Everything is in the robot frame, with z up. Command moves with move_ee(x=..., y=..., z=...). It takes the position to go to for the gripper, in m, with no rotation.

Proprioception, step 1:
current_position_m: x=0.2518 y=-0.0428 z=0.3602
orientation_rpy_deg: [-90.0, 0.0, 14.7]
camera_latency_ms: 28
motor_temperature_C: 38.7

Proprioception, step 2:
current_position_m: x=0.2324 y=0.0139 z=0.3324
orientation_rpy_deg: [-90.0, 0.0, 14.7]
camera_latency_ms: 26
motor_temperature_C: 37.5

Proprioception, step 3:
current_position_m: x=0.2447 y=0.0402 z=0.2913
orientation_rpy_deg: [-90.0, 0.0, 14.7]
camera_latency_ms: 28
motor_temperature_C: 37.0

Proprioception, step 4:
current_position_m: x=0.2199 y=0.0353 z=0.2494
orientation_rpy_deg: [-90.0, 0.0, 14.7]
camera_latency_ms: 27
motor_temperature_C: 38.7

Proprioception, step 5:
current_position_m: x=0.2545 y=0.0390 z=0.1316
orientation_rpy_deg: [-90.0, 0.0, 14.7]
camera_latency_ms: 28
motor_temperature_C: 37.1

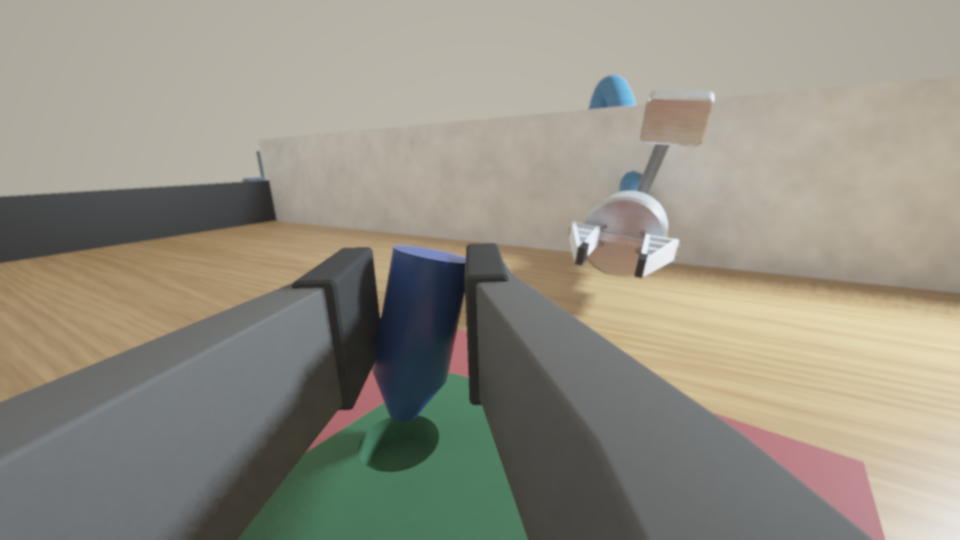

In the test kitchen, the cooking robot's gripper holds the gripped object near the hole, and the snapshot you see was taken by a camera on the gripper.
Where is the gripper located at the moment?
x=0.2545 y=0.0390 z=0.1316
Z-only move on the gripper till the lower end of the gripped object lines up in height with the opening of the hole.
move_ee(x=0.2545, y=0.0390, z=0.1261)
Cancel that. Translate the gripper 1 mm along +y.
move_ee(x=0.2545, y=0.0400, z=0.1316)
